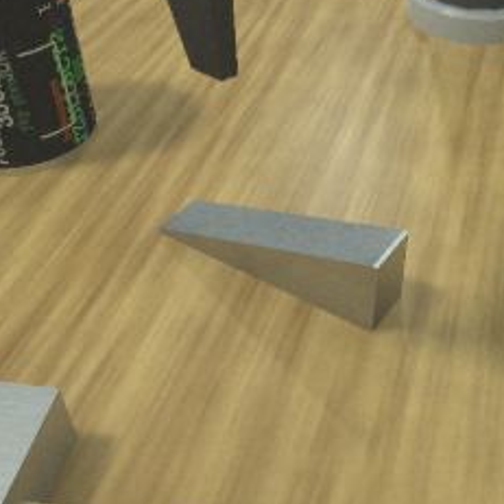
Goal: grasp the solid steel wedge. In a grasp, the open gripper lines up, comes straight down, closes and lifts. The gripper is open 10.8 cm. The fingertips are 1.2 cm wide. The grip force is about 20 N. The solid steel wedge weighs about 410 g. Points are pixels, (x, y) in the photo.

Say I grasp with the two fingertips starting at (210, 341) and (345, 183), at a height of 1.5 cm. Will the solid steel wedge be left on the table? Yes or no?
No
